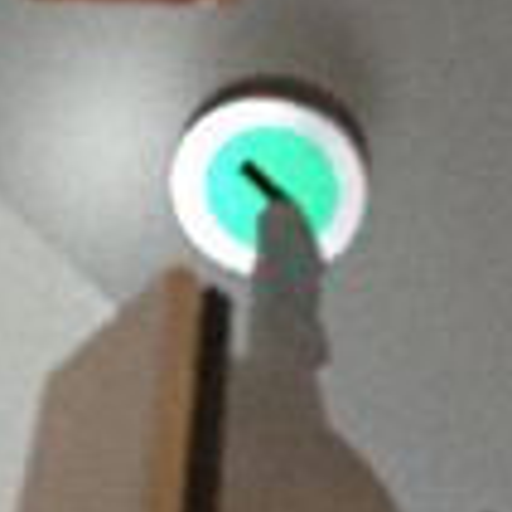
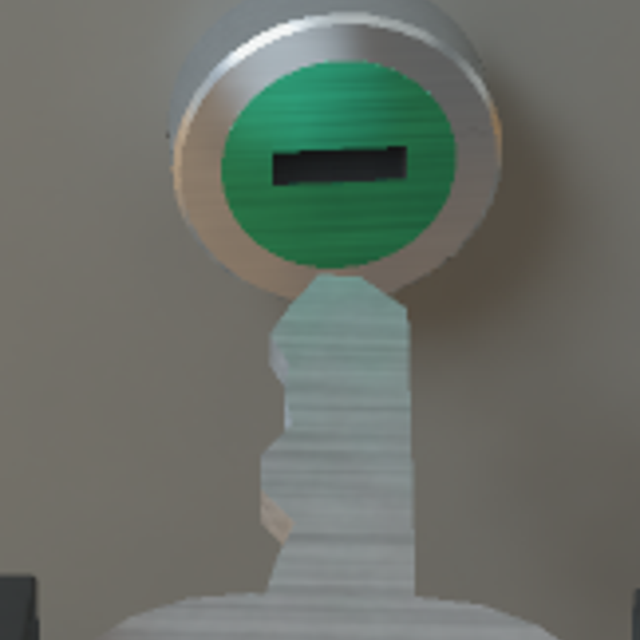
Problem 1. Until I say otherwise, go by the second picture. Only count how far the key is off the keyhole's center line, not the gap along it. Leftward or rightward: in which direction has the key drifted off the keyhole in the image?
Leftward

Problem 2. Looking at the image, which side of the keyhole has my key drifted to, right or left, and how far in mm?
Left, 1.4 mm

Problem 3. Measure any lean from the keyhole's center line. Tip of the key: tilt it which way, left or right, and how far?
7° to the left

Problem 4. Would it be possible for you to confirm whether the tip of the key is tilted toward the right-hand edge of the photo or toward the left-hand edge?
It is tilted toward the right-hand edge.

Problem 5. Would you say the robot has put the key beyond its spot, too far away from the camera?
Yes

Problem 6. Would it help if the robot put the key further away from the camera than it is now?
No
